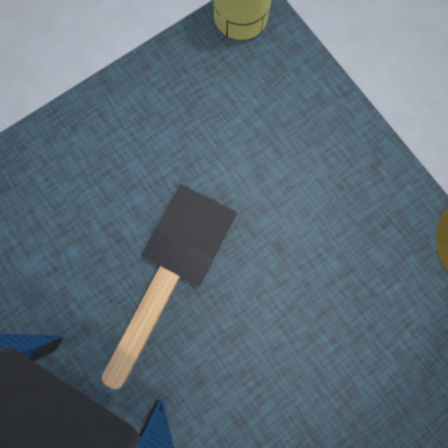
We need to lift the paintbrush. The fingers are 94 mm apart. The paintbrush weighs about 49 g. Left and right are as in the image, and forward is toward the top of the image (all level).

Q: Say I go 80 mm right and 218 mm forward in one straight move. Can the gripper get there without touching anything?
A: No
